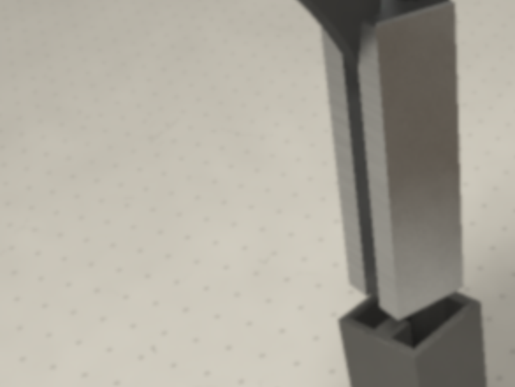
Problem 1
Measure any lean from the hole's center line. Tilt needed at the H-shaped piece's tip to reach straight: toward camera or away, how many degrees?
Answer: Away, 3°
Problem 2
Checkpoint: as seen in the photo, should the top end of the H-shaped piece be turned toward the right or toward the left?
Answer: left
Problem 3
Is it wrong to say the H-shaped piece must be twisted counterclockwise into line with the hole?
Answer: No
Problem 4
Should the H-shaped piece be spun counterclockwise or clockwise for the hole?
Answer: Counterclockwise
